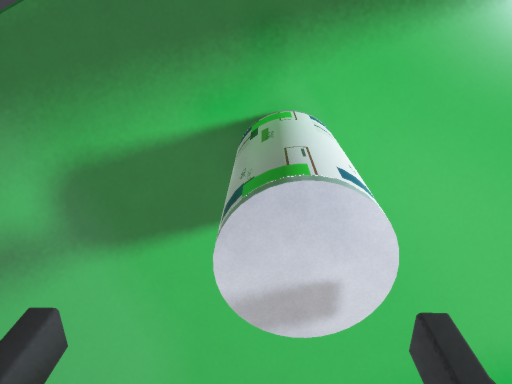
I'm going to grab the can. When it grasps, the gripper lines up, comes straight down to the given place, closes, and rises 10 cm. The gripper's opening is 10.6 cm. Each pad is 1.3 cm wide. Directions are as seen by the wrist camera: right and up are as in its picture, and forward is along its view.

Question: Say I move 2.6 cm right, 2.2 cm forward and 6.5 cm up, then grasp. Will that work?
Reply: No

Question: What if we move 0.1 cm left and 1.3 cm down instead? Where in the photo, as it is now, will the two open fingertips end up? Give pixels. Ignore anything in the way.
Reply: (59, 369) and (407, 374)

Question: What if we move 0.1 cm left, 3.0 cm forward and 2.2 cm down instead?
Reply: (101, 356) and (376, 360)

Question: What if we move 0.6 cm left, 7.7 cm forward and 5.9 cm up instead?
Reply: (128, 159) and (335, 160)

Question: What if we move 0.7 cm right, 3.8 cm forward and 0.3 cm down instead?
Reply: (128, 301) and (390, 304)

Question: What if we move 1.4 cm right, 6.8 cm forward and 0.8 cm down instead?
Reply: (165, 293) and (383, 296)

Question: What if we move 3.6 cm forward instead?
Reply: (109, 295) and (374, 298)
